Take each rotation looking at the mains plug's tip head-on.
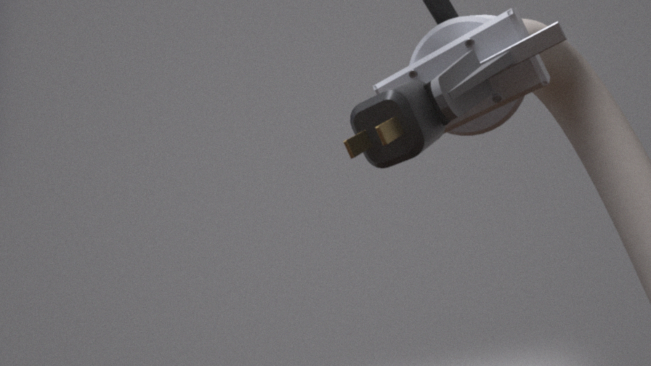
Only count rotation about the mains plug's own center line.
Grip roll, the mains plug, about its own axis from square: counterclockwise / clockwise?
Clockwise
